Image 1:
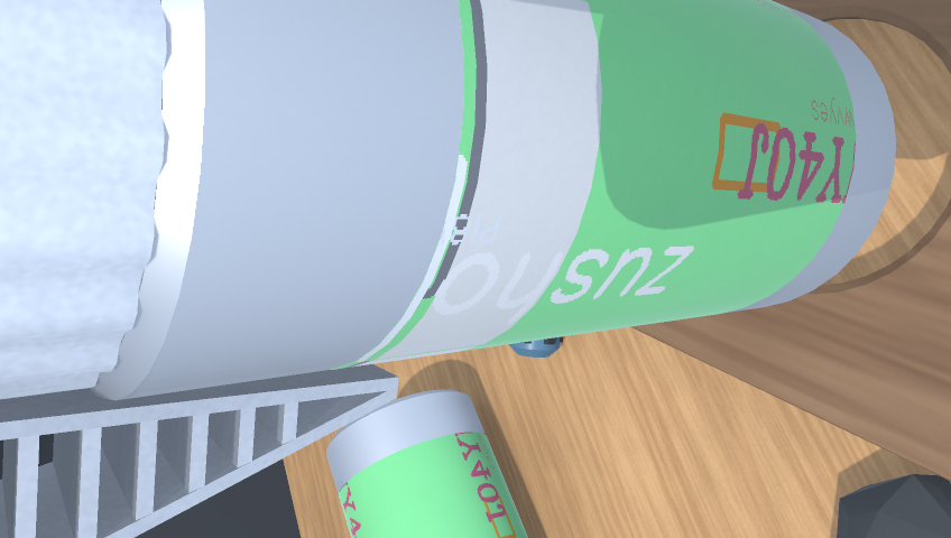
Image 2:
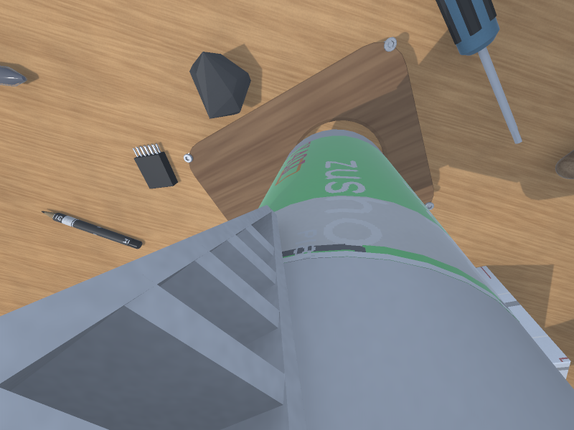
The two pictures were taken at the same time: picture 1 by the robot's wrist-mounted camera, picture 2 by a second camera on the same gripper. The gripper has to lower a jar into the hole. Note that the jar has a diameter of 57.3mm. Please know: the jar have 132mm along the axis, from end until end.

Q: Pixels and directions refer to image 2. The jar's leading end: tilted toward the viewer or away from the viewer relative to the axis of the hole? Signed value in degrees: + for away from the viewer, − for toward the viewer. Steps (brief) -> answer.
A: If it were straight, the jar would be seen about 24° from end-on
It's seen about 22° from end-on
Its rear end leans 24 - 22 = 2° toward the viewer, so its leading end points away from the viewer
Final answer: 2

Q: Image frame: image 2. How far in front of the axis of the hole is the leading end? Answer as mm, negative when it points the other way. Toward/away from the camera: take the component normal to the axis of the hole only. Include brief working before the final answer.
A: Image 2: leading end at (332, 184), hole at (337, 169)
Image 1: leading end at (743, 162), hole at (810, 152)
Let g be the gap along the axis, d the offset away from image 2's camera, and s the offset to the right in image 2
s ≈ -4.5 mm
In image 2 it looks 7.2 mm out along the axis: 0.35 g + 0.94 d + 0.04 s = 7.2
In image 1 it looks 11.2 mm out along the axis: 0.45 g - 0.16 d + 0.88 s = 11.2
Solving: g = 32.2 mm, d = -4.1 mm
Final answer: 4.1
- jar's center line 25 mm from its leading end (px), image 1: (668, 154)
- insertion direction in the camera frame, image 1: [0.76, 0.01, 0.65]
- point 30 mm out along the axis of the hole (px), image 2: (341, 187)
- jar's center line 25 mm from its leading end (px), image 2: (333, 204)
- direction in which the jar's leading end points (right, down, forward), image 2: [0.13, -0.49, 0.86]
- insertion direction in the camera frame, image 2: [0.09, -0.52, 0.85]
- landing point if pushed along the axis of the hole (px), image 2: (329, 164)
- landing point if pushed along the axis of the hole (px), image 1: (818, 177)
